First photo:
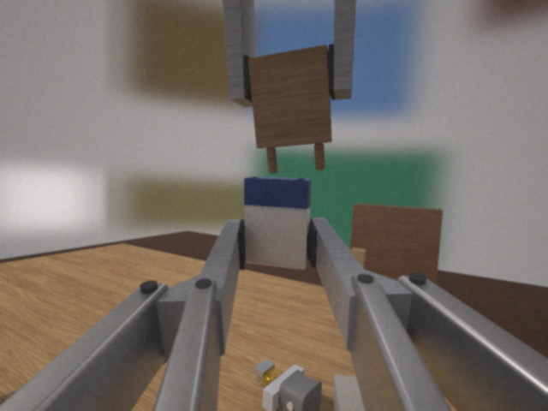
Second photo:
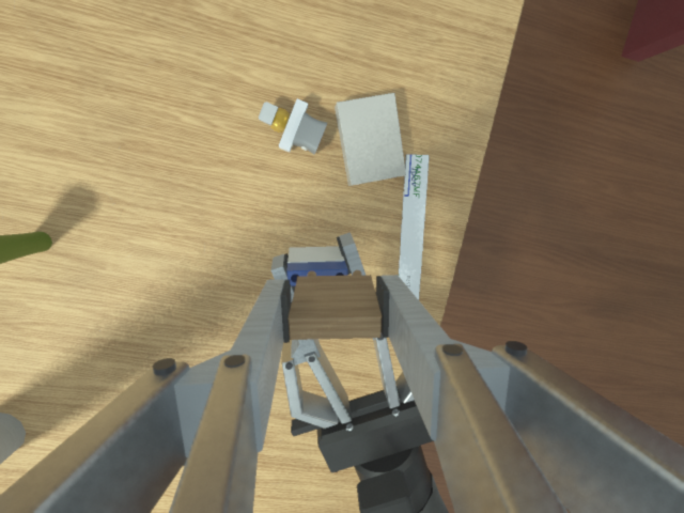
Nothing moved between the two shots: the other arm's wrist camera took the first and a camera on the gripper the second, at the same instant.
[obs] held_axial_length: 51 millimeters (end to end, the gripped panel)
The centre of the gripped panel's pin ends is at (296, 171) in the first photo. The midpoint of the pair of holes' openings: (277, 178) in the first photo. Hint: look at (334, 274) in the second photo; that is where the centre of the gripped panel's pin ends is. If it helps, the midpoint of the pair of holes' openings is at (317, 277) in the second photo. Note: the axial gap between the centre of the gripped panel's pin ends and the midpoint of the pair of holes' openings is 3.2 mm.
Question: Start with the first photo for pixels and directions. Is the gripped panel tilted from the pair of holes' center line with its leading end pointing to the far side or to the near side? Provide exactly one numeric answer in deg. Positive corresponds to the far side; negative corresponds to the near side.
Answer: 1
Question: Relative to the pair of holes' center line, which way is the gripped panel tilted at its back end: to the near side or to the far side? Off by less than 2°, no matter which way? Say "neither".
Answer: neither
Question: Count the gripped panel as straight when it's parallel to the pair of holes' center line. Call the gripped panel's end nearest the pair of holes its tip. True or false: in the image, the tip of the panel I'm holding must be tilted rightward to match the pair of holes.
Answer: False
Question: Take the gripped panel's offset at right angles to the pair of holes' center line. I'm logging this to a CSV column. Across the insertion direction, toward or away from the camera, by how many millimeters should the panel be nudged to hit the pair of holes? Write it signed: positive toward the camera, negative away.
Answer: 0.9
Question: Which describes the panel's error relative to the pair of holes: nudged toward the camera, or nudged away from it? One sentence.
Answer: It's nudged away from the camera.
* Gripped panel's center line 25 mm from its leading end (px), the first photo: (292, 116)
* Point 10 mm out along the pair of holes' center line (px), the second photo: (318, 285)
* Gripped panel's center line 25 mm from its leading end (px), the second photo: (334, 296)
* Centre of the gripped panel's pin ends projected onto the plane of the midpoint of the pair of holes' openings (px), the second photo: (334, 271)
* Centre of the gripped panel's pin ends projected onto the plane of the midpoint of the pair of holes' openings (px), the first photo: (296, 178)
